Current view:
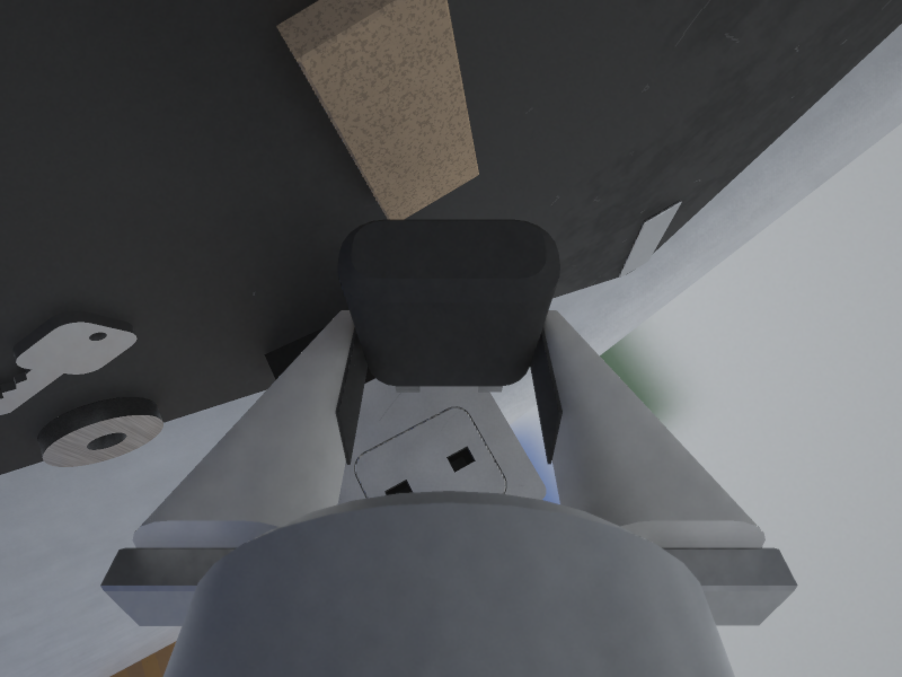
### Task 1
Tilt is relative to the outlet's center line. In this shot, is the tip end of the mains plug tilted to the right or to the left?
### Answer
It's tilted to the right.

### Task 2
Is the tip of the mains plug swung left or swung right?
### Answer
It's swung right.

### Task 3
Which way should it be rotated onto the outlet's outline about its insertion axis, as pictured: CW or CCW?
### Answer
CCW

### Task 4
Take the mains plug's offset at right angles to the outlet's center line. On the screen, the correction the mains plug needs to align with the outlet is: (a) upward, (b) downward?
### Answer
(b) downward

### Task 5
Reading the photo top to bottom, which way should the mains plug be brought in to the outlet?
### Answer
Toward the bottom

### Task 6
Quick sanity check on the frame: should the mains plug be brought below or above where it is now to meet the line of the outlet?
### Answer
Below

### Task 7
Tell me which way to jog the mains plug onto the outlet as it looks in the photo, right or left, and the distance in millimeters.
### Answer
Left, 4.2 millimeters

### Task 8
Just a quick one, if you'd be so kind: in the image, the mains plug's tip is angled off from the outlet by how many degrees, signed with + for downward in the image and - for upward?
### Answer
+7°
